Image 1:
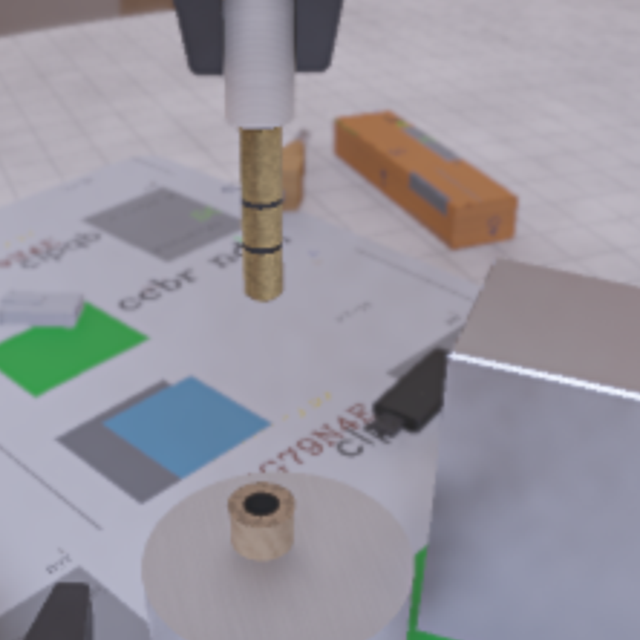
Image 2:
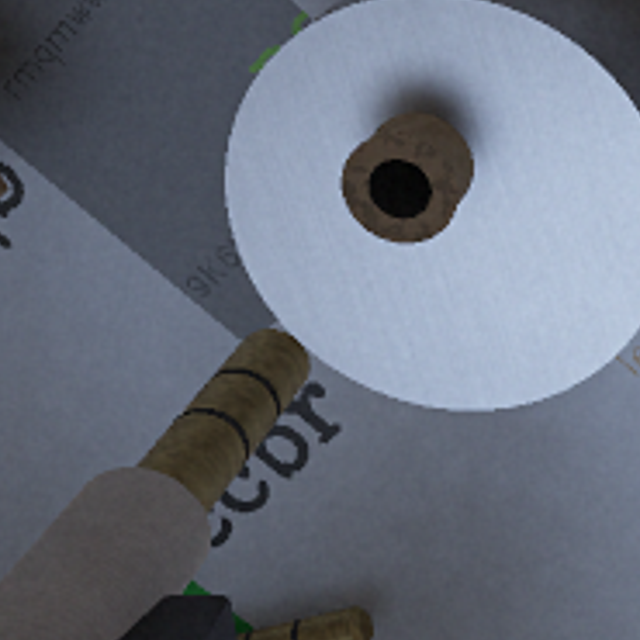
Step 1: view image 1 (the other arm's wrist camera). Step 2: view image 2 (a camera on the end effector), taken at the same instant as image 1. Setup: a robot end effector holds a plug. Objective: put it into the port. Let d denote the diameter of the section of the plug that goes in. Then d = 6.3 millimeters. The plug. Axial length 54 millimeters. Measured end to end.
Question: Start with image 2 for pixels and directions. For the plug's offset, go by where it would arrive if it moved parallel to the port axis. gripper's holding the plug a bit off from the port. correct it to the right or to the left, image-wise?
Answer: to the left
